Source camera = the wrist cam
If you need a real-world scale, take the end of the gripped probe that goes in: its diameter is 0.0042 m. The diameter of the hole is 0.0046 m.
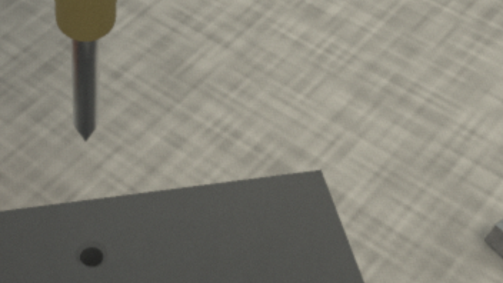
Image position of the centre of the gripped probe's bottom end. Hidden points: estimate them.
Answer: (85, 139)
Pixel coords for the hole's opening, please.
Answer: (91, 254)
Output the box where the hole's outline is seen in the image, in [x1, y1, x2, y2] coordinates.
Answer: [79, 244, 103, 264]
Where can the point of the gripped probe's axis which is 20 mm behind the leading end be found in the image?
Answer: (85, 76)
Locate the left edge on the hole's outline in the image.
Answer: (79, 254)
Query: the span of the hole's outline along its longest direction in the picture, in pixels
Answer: 24
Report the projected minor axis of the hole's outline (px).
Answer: 20
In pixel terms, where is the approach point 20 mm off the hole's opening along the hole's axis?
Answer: (89, 191)
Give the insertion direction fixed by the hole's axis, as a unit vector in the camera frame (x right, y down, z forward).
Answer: [0.02, 0.63, 0.78]
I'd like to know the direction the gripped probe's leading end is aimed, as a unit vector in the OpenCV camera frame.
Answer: [0.00, 0.44, 0.90]
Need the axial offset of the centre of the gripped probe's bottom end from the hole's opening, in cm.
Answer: 3.36
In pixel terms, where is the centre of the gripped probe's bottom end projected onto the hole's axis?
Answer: (88, 141)
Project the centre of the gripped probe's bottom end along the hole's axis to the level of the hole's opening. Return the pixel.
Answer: (89, 252)
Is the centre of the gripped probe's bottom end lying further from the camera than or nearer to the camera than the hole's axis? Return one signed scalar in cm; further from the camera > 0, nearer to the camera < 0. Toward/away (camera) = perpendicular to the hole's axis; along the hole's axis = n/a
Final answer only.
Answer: 0.04
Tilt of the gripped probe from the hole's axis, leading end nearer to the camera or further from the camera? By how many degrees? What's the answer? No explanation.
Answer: 13° further
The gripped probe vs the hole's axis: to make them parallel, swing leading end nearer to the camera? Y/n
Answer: yes
